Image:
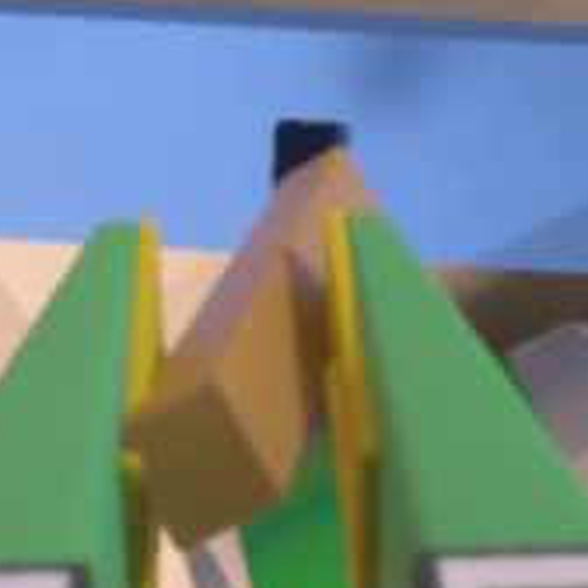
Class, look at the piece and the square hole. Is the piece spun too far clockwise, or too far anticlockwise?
anticlockwise
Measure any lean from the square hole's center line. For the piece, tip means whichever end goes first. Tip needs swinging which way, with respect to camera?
Toward the camera.
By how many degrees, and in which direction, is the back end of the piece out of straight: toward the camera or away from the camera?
4°, toward the camera
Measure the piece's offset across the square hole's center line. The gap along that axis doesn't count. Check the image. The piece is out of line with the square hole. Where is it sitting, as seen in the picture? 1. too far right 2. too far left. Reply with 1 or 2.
1
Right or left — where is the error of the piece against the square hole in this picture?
Right
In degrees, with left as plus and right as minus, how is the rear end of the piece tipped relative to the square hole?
+13°
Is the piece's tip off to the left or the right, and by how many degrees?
The right, 13°
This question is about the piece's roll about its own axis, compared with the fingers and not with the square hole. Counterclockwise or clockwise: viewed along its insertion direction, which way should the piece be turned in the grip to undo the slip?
It should be turned clockwise in the grip.
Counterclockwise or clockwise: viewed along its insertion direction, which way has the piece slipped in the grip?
It has slipped counterclockwise in the grip.
